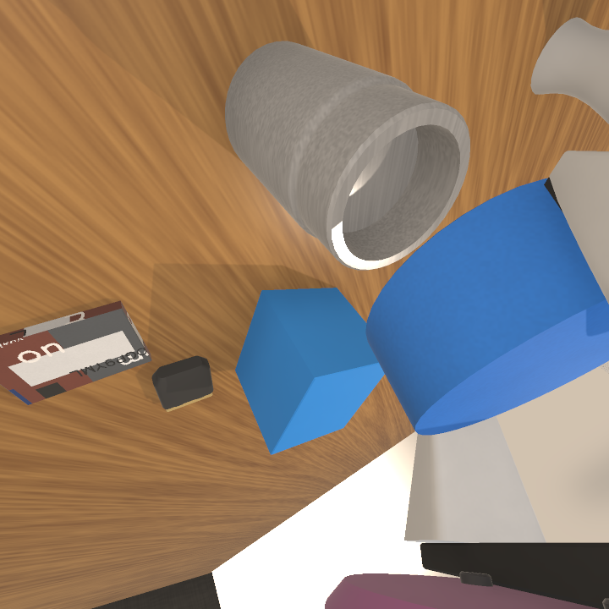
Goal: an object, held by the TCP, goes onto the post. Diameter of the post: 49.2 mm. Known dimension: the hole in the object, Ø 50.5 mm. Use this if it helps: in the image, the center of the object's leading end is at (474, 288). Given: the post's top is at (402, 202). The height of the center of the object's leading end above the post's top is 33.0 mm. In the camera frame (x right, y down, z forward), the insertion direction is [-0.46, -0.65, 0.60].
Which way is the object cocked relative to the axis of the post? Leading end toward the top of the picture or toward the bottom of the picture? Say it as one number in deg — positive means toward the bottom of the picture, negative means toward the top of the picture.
-9
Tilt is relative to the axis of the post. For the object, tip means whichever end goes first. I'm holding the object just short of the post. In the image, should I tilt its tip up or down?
Down
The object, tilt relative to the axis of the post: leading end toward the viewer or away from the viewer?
away
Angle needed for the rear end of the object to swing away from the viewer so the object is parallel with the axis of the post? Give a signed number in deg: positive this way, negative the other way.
5
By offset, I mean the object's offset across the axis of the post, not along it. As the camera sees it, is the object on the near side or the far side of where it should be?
the near side
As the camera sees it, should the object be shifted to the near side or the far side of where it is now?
the far side
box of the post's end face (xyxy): [331, 108, 469, 269]
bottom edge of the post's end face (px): (352, 267)
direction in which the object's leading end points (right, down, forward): [-0.31, -0.74, 0.59]
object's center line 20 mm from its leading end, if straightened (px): (558, 355)
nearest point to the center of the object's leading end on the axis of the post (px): (497, 270)
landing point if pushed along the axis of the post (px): (385, 217)
